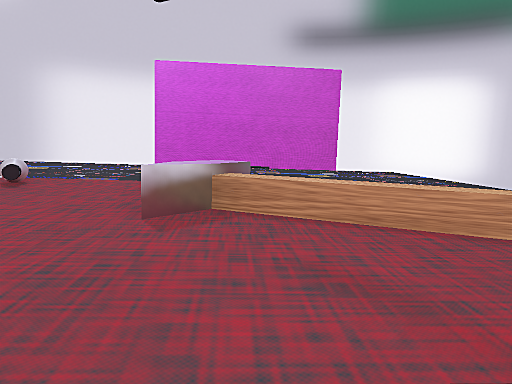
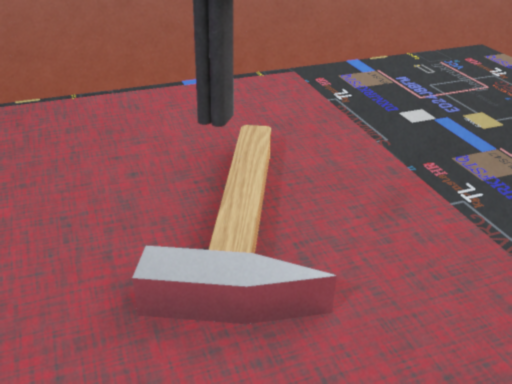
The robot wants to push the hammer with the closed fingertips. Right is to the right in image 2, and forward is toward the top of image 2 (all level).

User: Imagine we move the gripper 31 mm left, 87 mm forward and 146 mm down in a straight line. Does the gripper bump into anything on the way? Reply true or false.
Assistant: true
